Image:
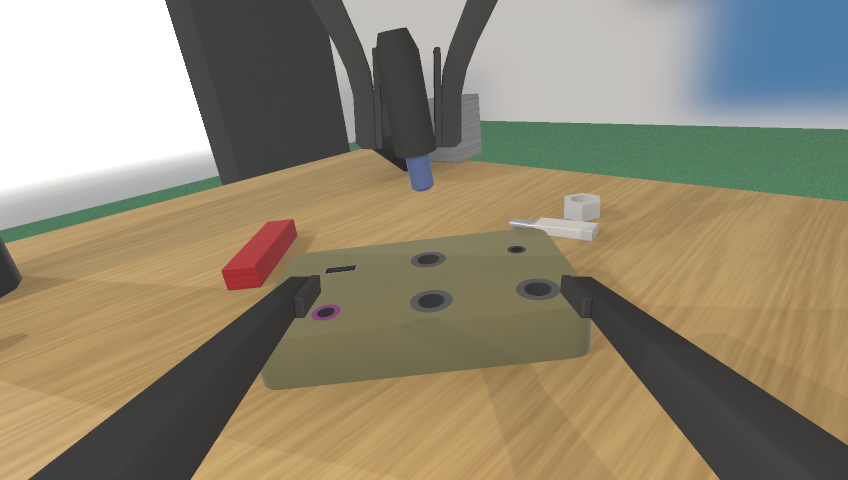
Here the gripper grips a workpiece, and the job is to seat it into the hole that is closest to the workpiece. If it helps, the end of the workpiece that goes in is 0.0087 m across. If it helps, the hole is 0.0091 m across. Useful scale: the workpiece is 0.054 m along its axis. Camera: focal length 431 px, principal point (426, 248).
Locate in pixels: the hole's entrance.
(428, 259)
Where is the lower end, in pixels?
(423, 188)
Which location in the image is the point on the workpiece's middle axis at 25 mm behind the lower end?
(410, 121)
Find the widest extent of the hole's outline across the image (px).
22
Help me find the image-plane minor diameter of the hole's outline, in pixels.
9
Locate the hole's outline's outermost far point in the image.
(427, 254)
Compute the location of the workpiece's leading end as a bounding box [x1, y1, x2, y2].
[415, 186, 431, 191]
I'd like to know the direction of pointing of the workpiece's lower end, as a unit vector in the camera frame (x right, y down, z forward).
[0.19, 0.89, 0.41]
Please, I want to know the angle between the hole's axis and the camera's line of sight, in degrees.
65
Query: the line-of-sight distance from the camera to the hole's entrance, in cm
17.5 cm
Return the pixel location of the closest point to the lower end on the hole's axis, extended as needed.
(419, 189)
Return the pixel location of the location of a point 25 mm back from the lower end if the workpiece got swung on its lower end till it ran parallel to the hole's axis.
(415, 120)
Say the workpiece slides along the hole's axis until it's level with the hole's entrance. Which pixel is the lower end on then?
(431, 259)
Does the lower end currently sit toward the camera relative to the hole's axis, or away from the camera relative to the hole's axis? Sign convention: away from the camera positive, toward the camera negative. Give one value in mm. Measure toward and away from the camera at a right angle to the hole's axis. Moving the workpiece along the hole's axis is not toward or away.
0
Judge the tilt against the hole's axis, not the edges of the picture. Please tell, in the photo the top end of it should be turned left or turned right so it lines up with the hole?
right
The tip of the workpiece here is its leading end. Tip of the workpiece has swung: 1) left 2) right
2
